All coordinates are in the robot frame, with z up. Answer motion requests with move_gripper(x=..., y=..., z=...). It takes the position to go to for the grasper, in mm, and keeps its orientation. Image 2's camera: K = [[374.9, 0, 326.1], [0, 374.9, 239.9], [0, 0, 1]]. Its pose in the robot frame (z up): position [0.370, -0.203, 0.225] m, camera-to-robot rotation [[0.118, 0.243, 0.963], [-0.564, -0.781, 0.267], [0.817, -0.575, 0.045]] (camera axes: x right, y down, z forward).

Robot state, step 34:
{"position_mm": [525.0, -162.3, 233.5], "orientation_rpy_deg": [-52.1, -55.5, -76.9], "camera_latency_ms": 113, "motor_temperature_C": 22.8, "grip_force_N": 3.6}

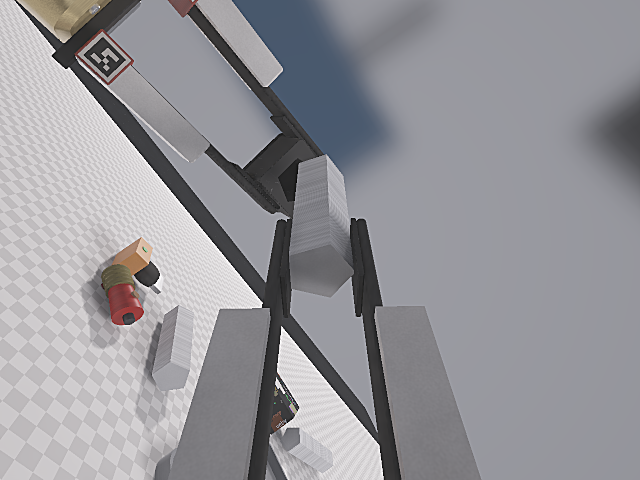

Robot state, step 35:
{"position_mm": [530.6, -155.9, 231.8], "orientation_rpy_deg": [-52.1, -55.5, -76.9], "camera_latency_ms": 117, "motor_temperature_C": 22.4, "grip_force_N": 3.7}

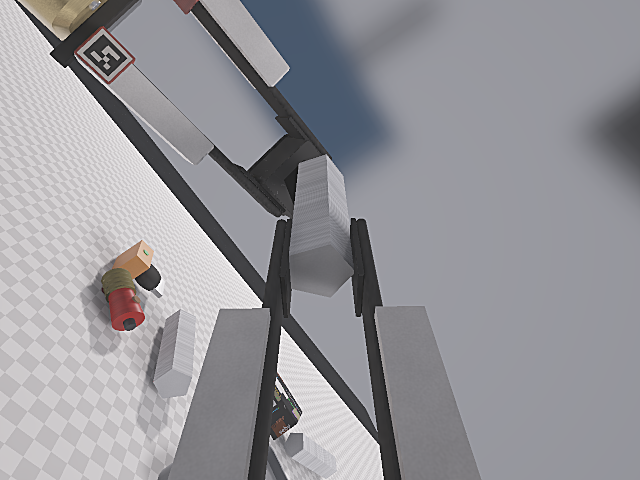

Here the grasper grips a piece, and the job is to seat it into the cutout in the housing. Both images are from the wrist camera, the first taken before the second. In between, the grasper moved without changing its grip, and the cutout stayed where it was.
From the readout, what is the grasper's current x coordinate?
530.6 mm
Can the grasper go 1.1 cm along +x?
move_gripper(x=541.6, y=-155.9, z=231.8)
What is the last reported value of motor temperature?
22.4 C
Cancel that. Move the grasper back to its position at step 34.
move_gripper(x=525.0, y=-162.3, z=233.5)
